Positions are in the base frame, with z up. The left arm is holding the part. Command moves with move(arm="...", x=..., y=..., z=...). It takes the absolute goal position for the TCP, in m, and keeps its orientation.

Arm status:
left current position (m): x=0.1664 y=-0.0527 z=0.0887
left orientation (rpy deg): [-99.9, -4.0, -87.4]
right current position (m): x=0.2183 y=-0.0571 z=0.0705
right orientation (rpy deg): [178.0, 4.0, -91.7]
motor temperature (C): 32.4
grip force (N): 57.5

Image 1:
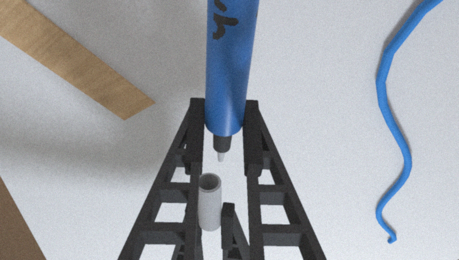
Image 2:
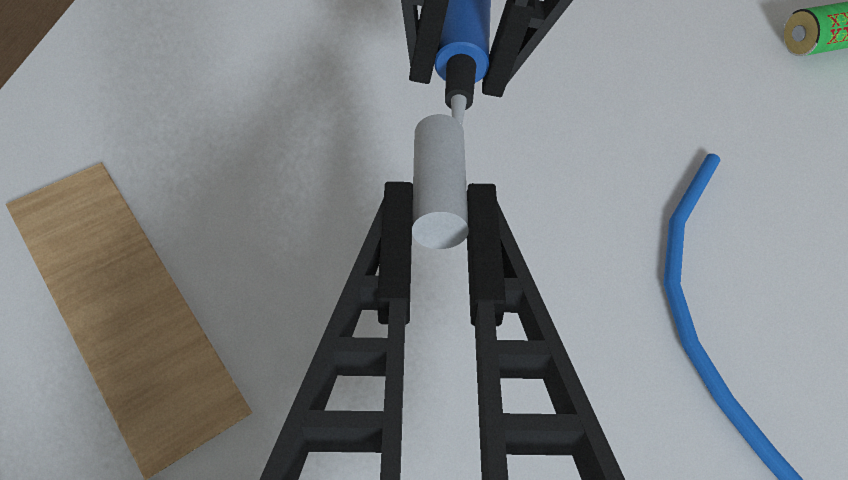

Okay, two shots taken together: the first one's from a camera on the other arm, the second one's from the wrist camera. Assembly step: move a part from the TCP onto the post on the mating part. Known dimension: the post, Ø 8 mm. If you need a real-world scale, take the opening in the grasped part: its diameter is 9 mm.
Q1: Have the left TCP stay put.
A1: move(arm="left", x=0.1664, y=-0.0527, z=0.0887)
